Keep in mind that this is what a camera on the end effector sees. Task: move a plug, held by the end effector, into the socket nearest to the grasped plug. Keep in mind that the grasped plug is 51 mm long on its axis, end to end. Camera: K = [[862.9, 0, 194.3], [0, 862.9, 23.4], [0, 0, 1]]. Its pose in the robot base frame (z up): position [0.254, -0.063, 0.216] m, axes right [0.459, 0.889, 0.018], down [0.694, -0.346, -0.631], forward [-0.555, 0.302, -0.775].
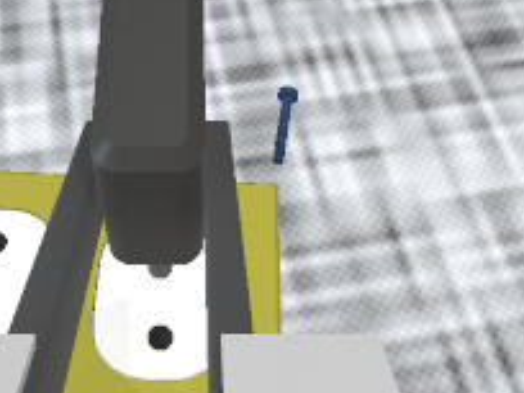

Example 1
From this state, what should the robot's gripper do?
Twist the plug 2° clockwise, as seen from its upper end. Then slide it straight in.
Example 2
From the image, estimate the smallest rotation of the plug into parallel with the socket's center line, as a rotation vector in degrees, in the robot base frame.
[-2, -1, 0]
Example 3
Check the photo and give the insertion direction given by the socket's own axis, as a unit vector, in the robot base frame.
[0.00, 0.00, -1.00]
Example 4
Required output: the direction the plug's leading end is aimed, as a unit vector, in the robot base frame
[-0.02, 0.03, -1.00]
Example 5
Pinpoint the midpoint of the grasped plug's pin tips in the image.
(161, 217)
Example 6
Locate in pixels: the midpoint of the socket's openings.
(163, 293)
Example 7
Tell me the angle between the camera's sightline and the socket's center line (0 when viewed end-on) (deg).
22
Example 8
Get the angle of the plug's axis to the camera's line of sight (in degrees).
25
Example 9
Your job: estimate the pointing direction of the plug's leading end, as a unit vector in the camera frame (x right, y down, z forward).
[0.00, 0.60, 0.80]
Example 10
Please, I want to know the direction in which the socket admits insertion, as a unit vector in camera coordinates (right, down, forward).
[-0.02, 0.63, 0.78]
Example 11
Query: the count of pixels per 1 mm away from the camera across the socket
4.5
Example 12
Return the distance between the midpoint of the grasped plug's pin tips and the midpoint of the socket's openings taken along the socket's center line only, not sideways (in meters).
0.0353
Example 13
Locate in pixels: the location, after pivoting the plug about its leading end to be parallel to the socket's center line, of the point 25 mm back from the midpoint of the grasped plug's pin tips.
(159, 145)
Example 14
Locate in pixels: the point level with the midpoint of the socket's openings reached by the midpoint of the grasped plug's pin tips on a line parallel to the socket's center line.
(163, 293)
